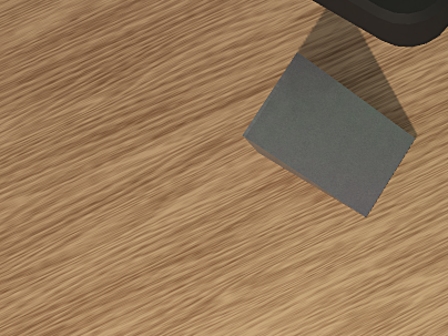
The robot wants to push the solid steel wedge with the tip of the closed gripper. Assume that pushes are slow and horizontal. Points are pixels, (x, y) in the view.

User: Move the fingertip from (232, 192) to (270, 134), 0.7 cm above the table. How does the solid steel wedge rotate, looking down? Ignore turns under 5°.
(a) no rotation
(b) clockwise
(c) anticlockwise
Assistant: b
